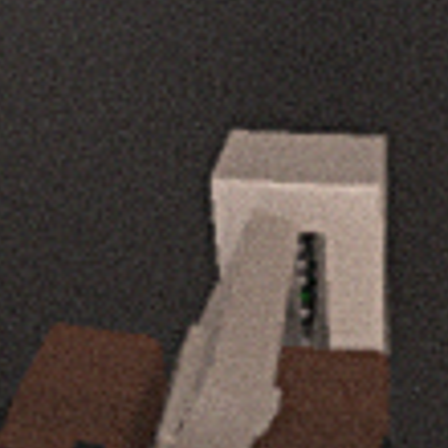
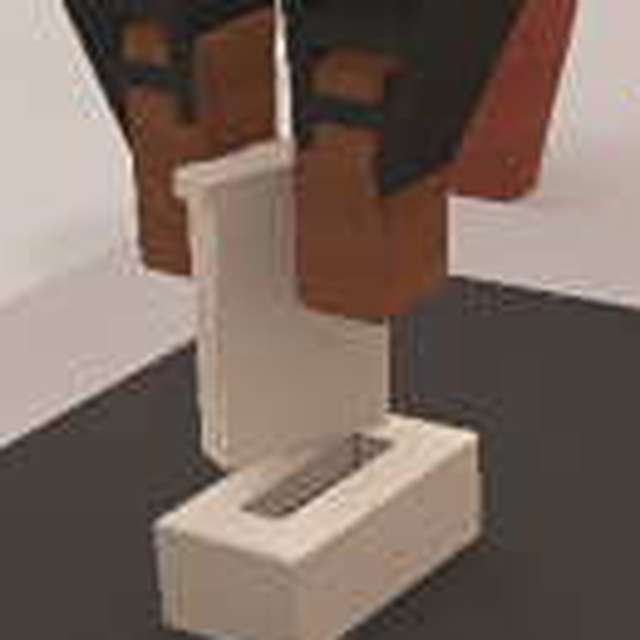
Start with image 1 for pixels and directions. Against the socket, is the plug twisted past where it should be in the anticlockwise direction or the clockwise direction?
clockwise
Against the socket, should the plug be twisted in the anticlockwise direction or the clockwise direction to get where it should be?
anticlockwise
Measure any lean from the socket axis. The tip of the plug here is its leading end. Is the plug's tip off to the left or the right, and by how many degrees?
The left, 2.1°
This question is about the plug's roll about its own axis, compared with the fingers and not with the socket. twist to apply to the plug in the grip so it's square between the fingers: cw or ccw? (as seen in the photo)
ccw
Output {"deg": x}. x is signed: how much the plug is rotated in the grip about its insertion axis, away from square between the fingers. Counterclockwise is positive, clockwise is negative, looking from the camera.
{"deg": -22.6}
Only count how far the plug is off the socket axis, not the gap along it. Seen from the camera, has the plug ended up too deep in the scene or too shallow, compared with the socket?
Too shallow
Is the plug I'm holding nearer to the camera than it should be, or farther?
It's nearer than it should be.
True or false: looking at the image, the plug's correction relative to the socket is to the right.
True
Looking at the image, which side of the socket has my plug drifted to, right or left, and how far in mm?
Left, 5.4 mm
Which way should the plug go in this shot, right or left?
It should go right.
